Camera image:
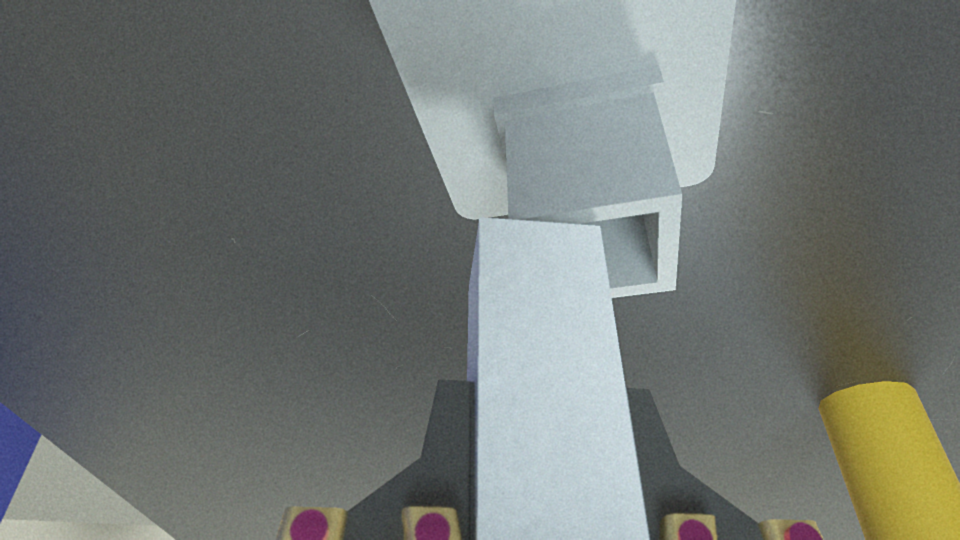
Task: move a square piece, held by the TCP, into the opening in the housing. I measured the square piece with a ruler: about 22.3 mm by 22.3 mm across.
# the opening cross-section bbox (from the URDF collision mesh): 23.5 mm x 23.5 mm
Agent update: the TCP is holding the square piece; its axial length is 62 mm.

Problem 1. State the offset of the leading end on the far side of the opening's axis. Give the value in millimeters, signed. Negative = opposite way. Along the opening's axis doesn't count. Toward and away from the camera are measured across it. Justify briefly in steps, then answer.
Leading end at (529, 258), opening at (598, 258)
Gap along the axis ≈ 1.6 mm
Pushed straight in, it lands at (529, 252)
Its miss has a component of 13.5 px nearer to the camera
Scale that way ≈ 2.97 px/mm
Offset = 13.5 / 2.97 = 4.5 mm
So: -4.5

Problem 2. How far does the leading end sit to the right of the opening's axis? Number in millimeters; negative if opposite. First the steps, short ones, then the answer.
Leading end at (529, 258), opening at (598, 258)
Gap along the axis ≈ 1.6 mm
Pushed straight in, it lands at (529, 252)
Its miss has a component of 68.4 px to the left
Scale that way ≈ 5.01 px/mm
Offset = 68.4 / 5.01 = 13.7 mm
So: -13.7

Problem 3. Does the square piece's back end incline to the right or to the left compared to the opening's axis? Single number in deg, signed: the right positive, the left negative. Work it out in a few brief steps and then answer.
Leading end at (529, 258)
30 mm back along its center line: (538, 400)
If it were straight, that would be at (538, 401)
The difference has a component of 0.1 px to the left
At about 5.96 px/mm, that's 0.1 / 5.96 = 0.0 mm
Its back end leans asin(0.0 / 30) = 0° that way
So: 0

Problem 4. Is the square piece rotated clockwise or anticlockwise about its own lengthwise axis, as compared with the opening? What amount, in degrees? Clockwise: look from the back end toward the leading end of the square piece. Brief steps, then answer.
Across its leading end, its midline runs from (473, 254) to (584, 262)
Matched to the opening, that would run from (475, 266) to (586, 250)
So it's rolled about 20° clockwise
So: clockwise, 20 deg

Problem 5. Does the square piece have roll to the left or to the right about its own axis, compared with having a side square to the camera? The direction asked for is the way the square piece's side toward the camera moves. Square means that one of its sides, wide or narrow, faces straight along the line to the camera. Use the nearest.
right
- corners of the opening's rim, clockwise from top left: (532, 230), (659, 211), (657, 282), (549, 296)
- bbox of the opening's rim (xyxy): [532, 211, 659, 296]
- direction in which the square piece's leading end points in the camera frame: [0.01, -0.81, 0.58]
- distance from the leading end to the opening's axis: 14.4 mm
